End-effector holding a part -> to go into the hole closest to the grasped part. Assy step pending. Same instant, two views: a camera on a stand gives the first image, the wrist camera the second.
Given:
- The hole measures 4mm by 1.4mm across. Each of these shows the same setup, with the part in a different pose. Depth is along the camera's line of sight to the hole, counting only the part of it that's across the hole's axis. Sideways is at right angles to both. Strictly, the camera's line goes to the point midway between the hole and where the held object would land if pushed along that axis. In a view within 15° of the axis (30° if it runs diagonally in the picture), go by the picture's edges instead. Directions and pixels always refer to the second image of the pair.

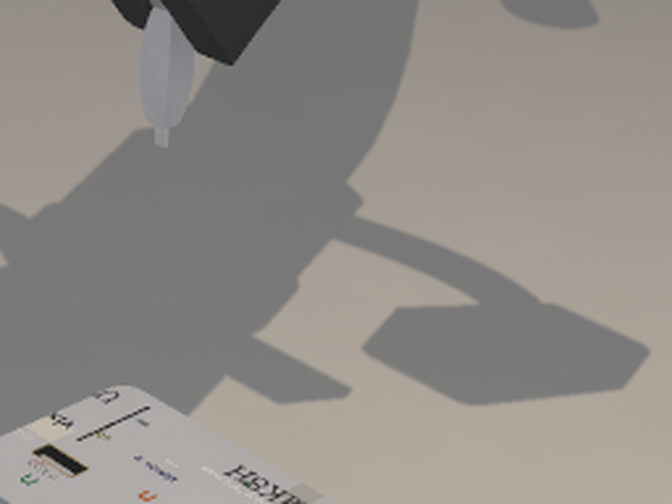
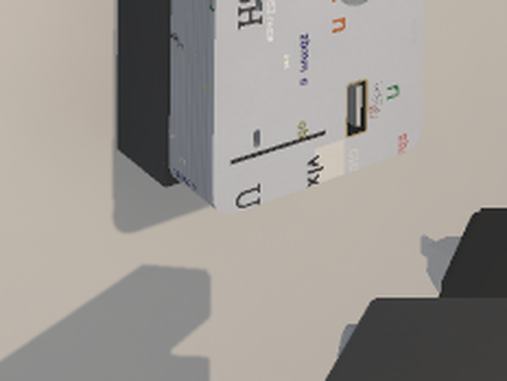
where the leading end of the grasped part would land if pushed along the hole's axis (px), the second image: (257, 139)
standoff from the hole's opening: 65.7 mm

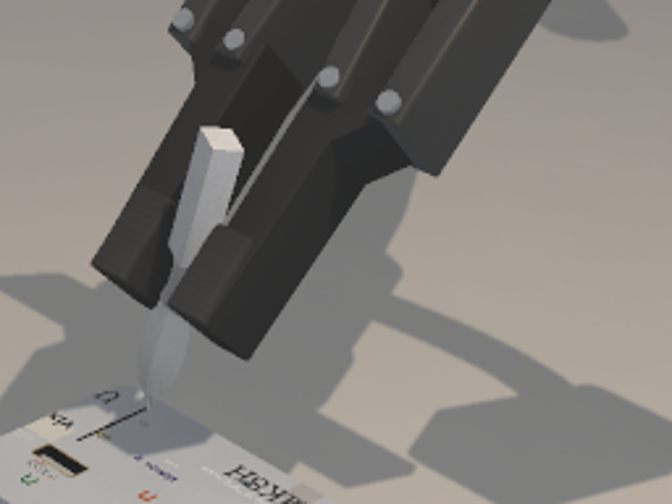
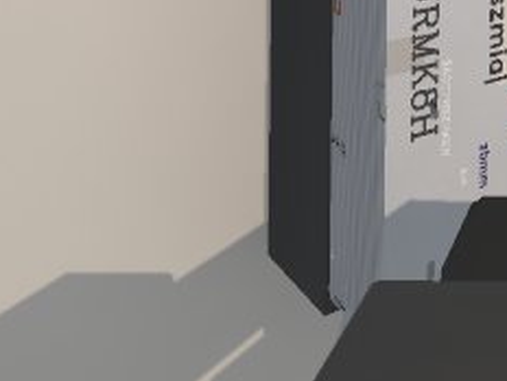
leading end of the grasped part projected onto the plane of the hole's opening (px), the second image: (426, 273)
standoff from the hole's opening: 4.2 mm
